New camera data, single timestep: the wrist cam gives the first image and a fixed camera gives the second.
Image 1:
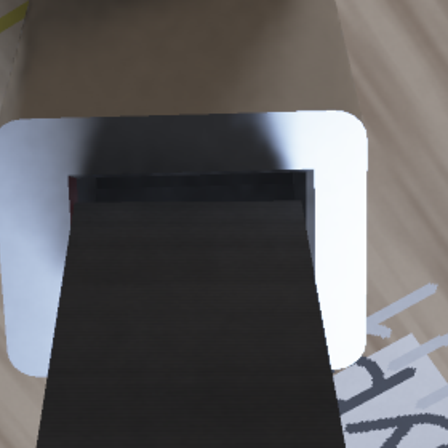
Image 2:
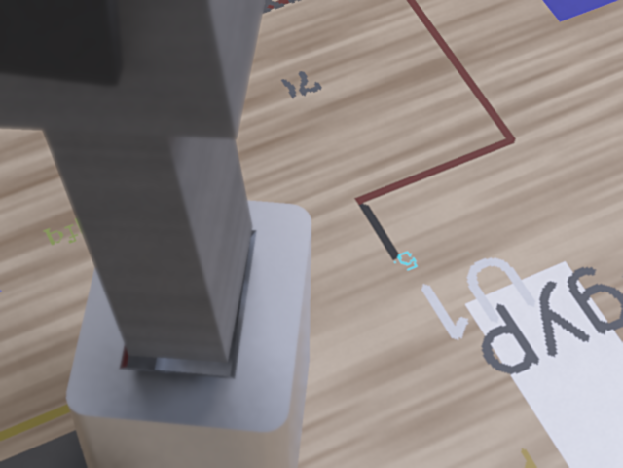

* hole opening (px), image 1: (193, 241)
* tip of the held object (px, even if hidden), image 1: (188, 260)
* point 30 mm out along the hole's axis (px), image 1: (193, 409)
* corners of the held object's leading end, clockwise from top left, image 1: (83, 206), (291, 205), (290, 313), (85, 315)
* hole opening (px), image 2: (190, 297)
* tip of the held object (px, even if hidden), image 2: (193, 292)
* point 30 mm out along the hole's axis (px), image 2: (176, 190)
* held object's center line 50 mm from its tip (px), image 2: (136, 90)
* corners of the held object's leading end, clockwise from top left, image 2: (166, 229), (246, 234), (222, 359), (137, 353)
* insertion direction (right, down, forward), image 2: [-0.01, 0.56, 0.83]
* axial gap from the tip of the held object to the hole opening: 3 mm
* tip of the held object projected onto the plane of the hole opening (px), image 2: (194, 301)
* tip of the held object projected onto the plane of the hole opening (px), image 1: (188, 247)
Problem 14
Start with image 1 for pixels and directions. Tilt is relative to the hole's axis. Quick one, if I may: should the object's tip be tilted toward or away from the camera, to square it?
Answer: Toward
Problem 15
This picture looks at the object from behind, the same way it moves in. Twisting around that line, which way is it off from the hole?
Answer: Clockwise.
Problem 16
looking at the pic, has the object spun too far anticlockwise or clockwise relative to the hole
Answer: clockwise
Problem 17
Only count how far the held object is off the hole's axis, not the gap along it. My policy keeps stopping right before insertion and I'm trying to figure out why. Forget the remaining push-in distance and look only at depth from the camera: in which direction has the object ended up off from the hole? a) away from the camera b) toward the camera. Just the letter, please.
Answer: a
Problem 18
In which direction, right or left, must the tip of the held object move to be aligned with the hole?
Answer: right
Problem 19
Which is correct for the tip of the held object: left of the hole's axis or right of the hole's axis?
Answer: left
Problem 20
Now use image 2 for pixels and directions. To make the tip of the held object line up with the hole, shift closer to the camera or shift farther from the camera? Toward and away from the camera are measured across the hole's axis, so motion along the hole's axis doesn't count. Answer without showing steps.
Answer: farther
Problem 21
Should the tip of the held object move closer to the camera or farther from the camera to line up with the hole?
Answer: farther
